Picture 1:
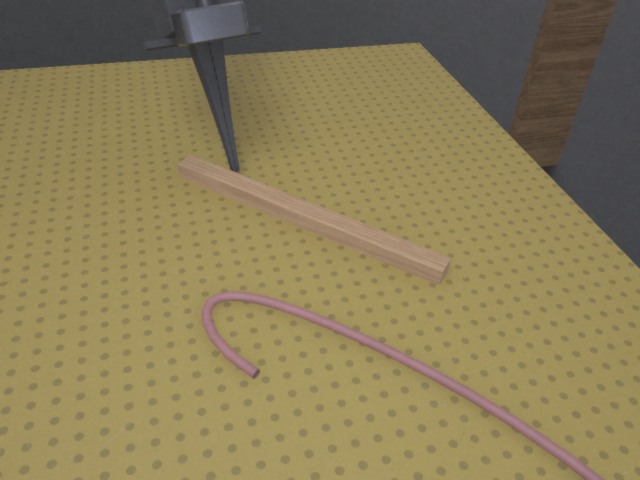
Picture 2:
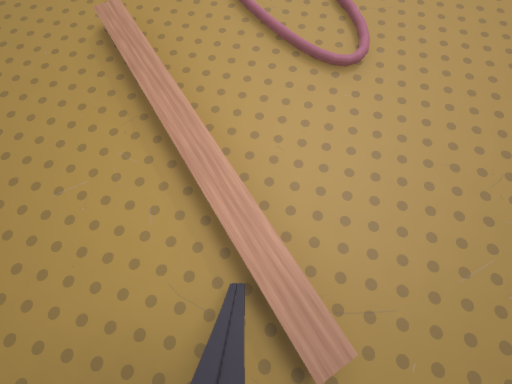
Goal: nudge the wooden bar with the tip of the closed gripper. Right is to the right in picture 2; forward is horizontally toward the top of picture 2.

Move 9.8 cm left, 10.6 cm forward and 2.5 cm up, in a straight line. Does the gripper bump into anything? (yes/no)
no
